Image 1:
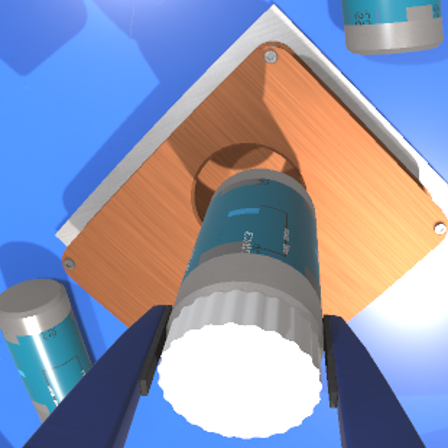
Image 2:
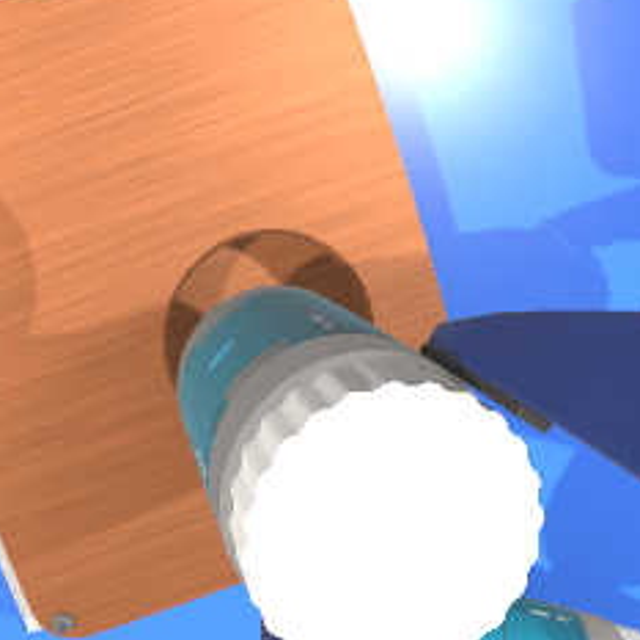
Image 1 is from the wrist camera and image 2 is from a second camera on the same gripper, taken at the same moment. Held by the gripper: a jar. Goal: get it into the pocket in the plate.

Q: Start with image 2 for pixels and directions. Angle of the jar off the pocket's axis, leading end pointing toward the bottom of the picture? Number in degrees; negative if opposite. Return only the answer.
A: 2

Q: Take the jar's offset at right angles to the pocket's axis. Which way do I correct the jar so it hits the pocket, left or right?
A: right

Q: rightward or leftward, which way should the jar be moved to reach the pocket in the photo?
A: rightward

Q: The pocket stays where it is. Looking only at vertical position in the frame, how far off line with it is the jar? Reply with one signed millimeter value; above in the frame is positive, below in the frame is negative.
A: -5 mm
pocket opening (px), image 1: (248, 199)
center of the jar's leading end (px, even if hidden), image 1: (262, 216)
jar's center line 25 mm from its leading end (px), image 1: (257, 251)
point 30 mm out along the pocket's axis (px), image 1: (242, 232)
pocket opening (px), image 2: (270, 338)
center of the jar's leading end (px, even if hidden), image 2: (273, 382)
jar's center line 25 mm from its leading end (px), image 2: (298, 413)
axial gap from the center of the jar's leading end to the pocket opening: 16 mm
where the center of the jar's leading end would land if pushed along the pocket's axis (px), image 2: (257, 363)
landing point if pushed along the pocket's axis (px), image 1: (264, 200)
